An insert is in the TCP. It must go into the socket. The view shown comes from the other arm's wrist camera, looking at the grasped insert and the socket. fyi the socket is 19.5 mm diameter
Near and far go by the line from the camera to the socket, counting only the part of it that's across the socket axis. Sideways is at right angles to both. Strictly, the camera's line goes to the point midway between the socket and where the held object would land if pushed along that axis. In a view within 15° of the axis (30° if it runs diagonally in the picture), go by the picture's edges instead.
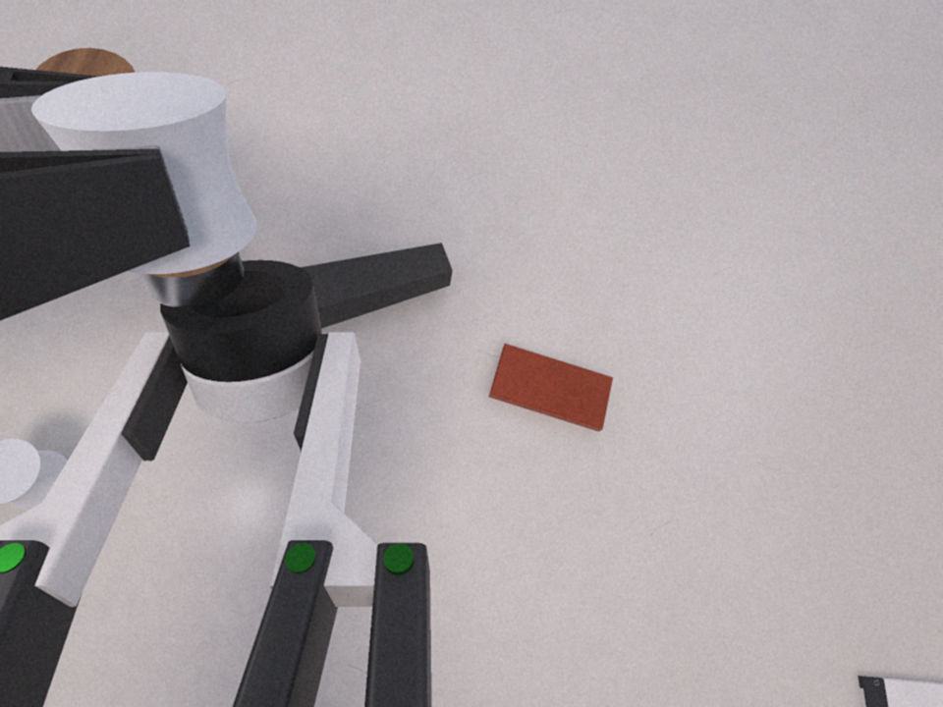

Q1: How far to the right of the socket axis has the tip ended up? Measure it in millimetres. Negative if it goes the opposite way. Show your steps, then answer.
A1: Tip at (197, 281), socket at (238, 292)
Gap along the axis ≈ 4.1 mm
Pushed straight in, it lands at (203, 298)
Its miss has a component of 36.3 px to the left
Scale that way ≈ 5.2 px/mm
Offset = 36.3 / 5.2 = 7.0 mm
Answer: -7.0
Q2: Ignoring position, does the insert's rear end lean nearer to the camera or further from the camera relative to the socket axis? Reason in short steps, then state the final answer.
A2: If it were straight, the insert would be seen about 65° from end-on
It's seen about 58° from end-on
Its rear end leans 65 - 58 = 7° nearer to the camera, so its tip points further from the camera
Answer: nearer
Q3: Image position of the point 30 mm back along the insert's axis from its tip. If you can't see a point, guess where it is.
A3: (144, 129)
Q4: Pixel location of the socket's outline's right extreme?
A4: (285, 282)
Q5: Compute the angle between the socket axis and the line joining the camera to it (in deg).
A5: 63°
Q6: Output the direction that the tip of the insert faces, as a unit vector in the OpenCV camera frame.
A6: [-0.05, 0.73, 0.68]
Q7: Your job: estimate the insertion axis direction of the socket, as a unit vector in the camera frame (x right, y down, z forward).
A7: [0.00, 0.80, 0.60]
